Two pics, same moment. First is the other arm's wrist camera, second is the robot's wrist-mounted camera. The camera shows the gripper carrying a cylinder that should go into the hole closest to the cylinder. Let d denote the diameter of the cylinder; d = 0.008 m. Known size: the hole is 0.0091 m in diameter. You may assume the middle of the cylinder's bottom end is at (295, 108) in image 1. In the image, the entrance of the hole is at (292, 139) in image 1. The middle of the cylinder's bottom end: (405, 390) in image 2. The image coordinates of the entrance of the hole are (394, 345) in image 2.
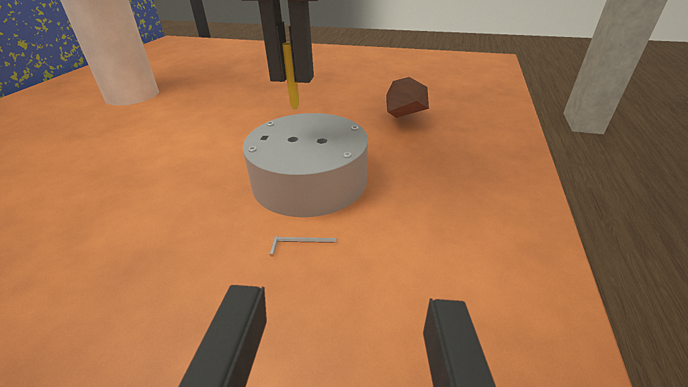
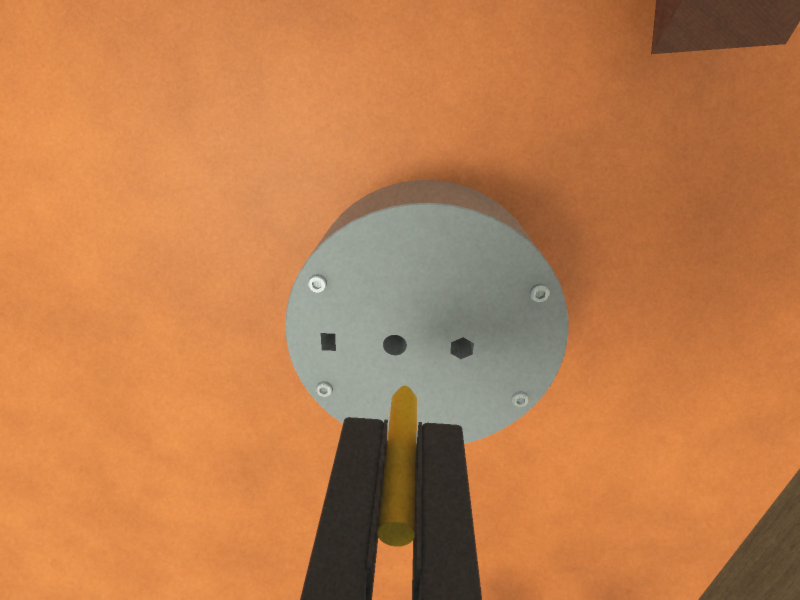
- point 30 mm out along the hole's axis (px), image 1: (288, 106)
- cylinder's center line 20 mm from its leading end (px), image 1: (292, 84)
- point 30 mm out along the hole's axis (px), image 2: (389, 395)
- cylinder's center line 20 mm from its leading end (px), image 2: (402, 435)
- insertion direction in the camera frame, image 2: [0.05, -0.43, 0.90]
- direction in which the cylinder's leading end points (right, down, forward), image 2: [0.05, -0.43, 0.90]
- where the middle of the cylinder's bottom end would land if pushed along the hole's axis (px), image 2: (407, 344)
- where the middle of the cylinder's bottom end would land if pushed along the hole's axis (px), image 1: (298, 139)

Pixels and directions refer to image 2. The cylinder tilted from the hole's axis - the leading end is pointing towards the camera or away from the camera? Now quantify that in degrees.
0 degrees

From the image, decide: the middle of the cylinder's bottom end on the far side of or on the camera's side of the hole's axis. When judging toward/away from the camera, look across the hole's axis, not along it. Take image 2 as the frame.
camera's side

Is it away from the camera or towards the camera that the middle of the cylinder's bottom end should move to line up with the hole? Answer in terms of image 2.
away

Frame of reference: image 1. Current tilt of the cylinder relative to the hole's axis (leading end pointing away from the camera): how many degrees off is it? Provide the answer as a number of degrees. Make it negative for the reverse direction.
0

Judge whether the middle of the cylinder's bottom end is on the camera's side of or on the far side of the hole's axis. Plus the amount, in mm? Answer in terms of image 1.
1 mm to the camera's side
